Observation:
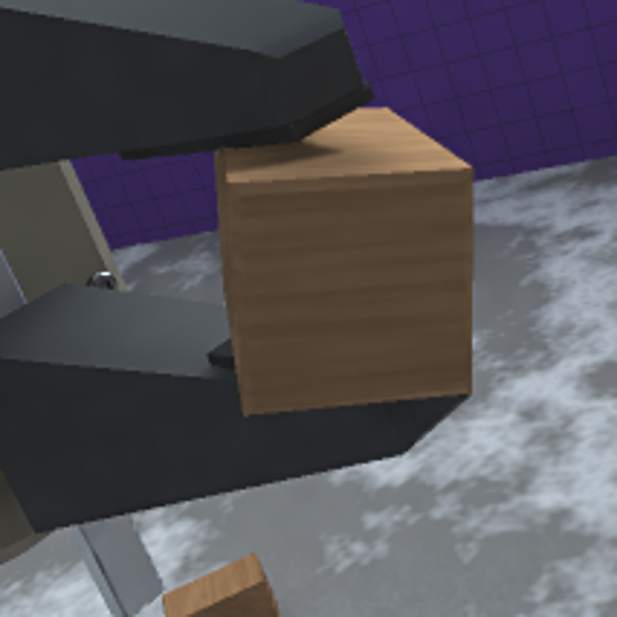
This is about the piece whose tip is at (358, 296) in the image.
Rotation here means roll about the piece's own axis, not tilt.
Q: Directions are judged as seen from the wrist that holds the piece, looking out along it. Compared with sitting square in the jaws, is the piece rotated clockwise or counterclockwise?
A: Counterclockwise
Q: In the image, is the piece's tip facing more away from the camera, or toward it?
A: Toward
